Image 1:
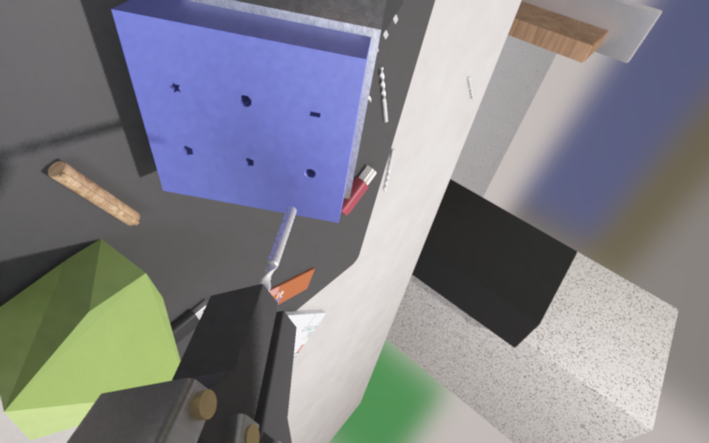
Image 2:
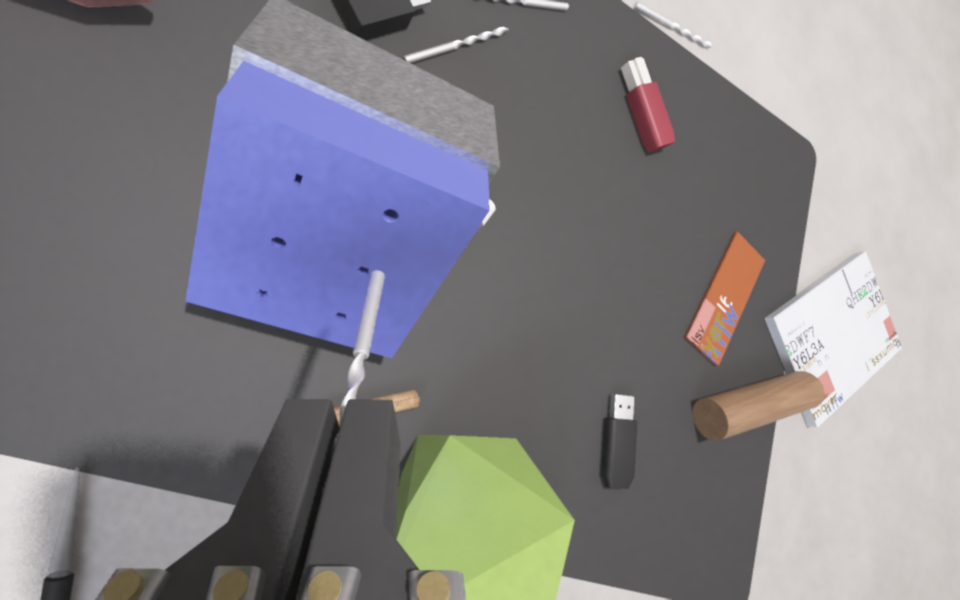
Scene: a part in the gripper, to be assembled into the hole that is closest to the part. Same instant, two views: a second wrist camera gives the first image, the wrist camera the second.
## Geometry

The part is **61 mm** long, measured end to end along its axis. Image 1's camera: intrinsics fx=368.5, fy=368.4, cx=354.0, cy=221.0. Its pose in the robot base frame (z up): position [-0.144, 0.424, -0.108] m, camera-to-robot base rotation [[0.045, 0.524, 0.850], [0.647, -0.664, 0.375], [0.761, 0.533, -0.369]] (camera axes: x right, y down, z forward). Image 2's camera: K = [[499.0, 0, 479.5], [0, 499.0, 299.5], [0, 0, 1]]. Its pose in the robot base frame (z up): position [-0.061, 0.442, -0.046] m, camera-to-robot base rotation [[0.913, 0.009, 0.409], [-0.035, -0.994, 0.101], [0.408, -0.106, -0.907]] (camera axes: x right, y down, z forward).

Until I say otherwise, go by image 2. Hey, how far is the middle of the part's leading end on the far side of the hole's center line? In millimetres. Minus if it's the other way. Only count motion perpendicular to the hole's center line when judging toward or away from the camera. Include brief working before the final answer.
Image 2: leading end at (378, 274), hole at (390, 215)
Image 1: leading end at (291, 209), hole at (310, 173)
Let g be the gap along the axis, d the offset away from image 2's camera, and s the offset to the right in image 2
s ≈ -0.9 mm
In image 2 it looks 16.1 mm out along the axis: 0.62 g + 0.79 d = 16.1
In image 1 it looks -2.3 mm across the axis (right is positive): -0.91 d + 0.4 s = -2.3
Solving: g = 23.3 mm, d = 2.1 mm
=> 2.1
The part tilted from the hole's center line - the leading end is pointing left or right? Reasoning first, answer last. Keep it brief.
Leading end at (378, 274)
30 mm back along its center line: (358, 364)
If it were straight, that would be at (363, 365)
The difference has a component of 4.9 px left
At about 4.47 px/mm, that's 4.9 / 4.47 = 1.1 mm
Its tail end leans asin(1.1 / 30) = 2° that way, so its leading end points right
=> Right
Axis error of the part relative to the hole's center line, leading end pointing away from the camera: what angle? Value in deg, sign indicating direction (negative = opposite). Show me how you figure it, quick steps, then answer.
If it were straight, the part would be seen about 45° from end-on
It's seen about 44° from end-on
Its tail end leans 45 - 44 = 1° toward the camera, so its leading end points away from the camera
=> 1
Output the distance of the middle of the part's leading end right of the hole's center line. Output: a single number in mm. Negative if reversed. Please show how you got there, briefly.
Leading end at (378, 274), hole at (390, 215)
Gap along the axis ≈ 23.3 mm
Pushed straight in, it lands at (386, 220)
Its miss has a component of 3.2 px left
Scale that way ≈ 3.4 px/mm
Offset = 3.2 / 3.4 = 0.9 mm
=> -0.9
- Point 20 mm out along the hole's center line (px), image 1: (299, 205)
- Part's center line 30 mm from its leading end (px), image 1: (270, 271)
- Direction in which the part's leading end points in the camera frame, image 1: [0.10, -0.67, 0.74]
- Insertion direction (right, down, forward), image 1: [0.11, -0.69, 0.71]
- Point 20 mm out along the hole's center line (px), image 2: (383, 261)
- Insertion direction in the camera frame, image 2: [-0.03, -0.73, 0.68]
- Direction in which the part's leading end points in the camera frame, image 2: [0.01, -0.72, 0.69]
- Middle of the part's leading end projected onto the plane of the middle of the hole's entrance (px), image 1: (304, 171)
